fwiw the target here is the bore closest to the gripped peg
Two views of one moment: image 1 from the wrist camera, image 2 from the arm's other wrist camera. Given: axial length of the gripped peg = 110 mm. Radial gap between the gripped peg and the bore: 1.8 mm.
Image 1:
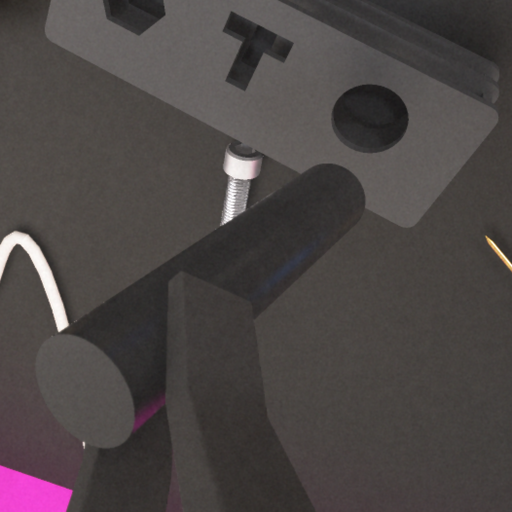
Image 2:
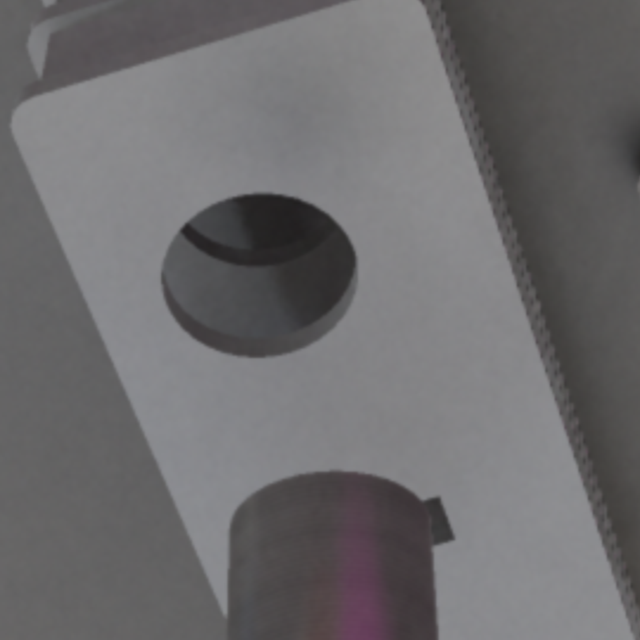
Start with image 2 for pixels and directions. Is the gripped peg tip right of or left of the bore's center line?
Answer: Right
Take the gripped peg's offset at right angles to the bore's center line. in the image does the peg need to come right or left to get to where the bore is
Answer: left
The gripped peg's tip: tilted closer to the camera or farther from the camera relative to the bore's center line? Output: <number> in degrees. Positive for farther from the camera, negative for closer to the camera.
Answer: -16
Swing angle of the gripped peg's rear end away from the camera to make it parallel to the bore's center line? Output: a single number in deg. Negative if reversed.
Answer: -16
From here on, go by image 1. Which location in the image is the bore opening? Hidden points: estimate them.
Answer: [369, 119]
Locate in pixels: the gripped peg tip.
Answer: [329, 198]
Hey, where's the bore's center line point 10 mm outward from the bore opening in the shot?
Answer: [364, 133]
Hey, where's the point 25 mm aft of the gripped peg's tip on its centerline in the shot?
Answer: [294, 226]
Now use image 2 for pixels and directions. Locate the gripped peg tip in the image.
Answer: [330, 528]
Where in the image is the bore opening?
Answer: [260, 277]
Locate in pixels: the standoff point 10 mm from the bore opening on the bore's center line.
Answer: [261, 328]
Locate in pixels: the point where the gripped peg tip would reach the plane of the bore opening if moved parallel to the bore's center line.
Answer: [314, 272]
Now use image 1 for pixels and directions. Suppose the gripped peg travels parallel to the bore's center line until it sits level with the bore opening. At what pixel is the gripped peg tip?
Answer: [354, 132]
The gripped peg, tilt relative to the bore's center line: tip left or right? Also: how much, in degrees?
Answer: 13° right
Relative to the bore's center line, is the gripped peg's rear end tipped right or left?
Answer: Left
